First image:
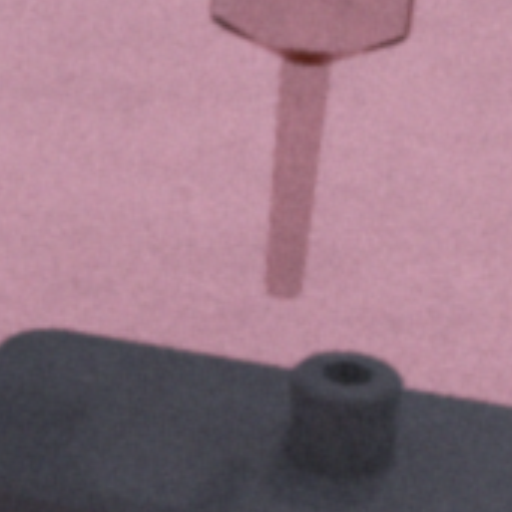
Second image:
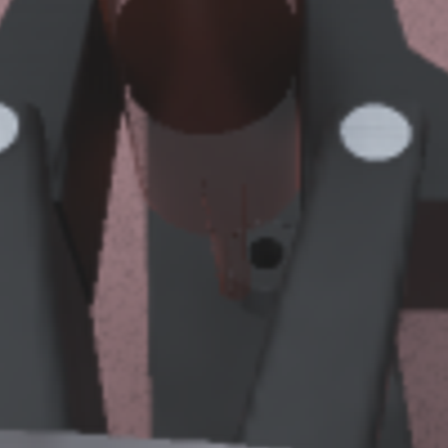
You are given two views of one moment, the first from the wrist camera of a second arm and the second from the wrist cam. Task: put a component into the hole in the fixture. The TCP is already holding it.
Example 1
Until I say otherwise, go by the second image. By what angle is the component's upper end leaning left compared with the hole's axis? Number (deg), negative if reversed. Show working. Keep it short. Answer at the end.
Tip at (234, 288)
30 mm back along its center line: (215, 125)
If it were straight, that would be at (209, 133)
The difference has a component of 7.4 px right
At about 10.86 px/mm, that's 7.4 / 10.86 = 0.7 mm
Its upper end leans asin(0.7 / 30) = 1° that way, so its tip points left
Answer: -1
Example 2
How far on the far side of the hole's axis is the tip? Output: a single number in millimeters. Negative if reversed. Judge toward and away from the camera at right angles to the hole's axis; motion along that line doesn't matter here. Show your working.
The second image: tip at (234, 288), hole at (265, 253)
The first image: tip at (283, 291), hole at (347, 373)
Let g be the gap along the axis, d the offset away from the second image's camera, and s the offset to the right in the second image
s ≈ -4.2 mm
In the second image it looks -3.6 mm out along the axis: 0.5 g + 0.86 d + 0.03 s = -3.6
In the first image it looks 6.6 mm out along the axis: 0.9 g - 0.05 d - 0.44 s = 6.6
Solving: g = 4.9 mm, d = -6.9 mm
Answer: -6.9
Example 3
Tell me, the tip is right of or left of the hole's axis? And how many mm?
4.2 mm left
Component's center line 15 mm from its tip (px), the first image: (299, 127)
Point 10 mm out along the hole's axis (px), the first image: (358, 265)
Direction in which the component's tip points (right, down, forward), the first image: [-0.08, 0.87, 0.49]
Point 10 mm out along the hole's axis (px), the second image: (261, 209)
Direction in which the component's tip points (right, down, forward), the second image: [0.00, 0.68, 0.73]
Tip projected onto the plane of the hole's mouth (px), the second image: (238, 307)
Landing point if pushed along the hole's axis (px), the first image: (279, 342)
